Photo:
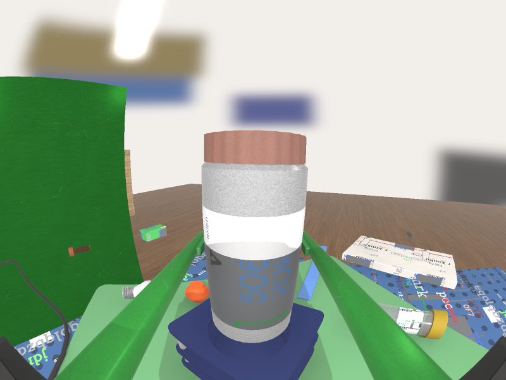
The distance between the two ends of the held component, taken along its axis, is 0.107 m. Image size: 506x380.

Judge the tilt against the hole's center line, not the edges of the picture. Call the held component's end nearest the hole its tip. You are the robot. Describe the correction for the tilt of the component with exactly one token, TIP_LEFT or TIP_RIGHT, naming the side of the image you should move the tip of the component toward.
TIP_RIGHT
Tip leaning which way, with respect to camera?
Away from the camera.
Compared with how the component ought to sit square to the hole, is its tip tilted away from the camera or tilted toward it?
Away from the camera
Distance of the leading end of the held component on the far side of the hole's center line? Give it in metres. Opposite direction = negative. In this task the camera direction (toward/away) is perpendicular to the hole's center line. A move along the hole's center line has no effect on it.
0.008
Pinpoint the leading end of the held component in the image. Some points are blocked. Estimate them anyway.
x=251, y=315
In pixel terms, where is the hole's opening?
x=249, y=327
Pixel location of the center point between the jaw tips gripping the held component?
x=253, y=234
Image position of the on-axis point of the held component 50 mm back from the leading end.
x=252, y=248
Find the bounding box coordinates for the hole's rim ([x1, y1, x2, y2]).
[208, 302, 290, 360]
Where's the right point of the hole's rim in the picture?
x=289, y=325
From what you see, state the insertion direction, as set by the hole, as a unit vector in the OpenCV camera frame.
[0.01, 0.99, 0.16]
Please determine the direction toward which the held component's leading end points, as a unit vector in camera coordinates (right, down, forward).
[-0.02, 0.98, 0.19]
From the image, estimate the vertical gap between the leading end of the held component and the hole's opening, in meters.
0.004 m
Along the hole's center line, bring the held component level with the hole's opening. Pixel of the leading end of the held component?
x=251, y=318
